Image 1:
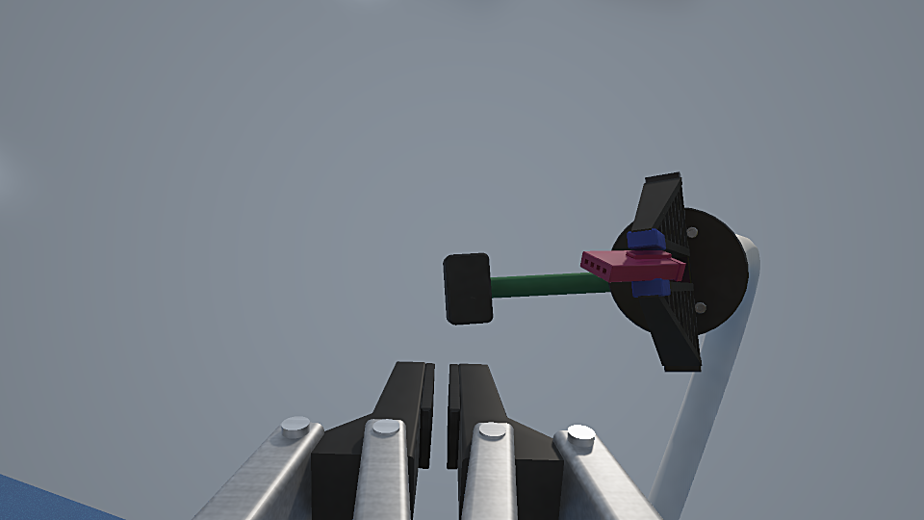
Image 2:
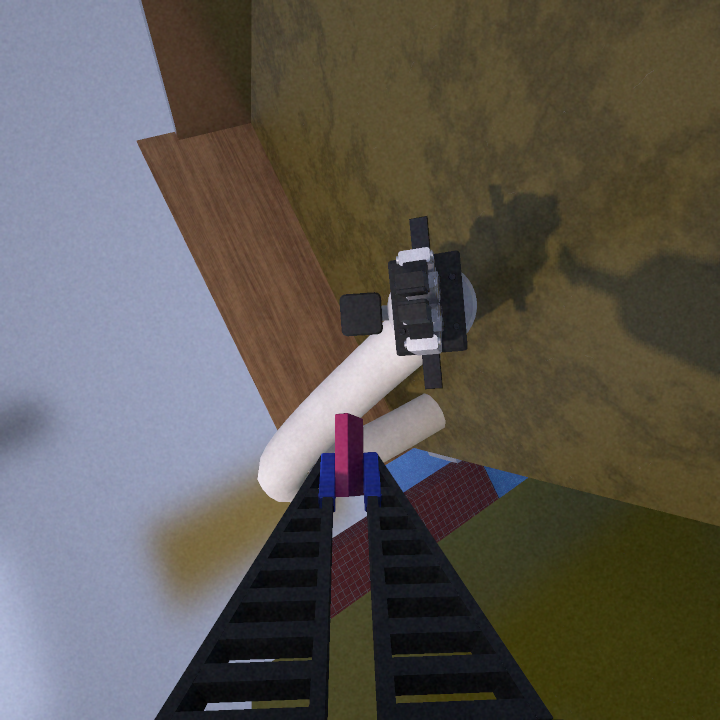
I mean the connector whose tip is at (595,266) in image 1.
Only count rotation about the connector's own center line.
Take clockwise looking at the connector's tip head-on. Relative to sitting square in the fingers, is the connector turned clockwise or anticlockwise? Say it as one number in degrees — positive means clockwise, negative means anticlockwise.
24.8
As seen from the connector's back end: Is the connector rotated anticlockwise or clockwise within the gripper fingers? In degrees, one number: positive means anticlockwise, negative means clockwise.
24.8
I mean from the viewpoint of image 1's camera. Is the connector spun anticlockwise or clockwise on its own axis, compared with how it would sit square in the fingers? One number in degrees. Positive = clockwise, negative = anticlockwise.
24.8
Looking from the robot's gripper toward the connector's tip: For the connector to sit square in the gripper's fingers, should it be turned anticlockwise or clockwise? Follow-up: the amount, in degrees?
24.8° clockwise
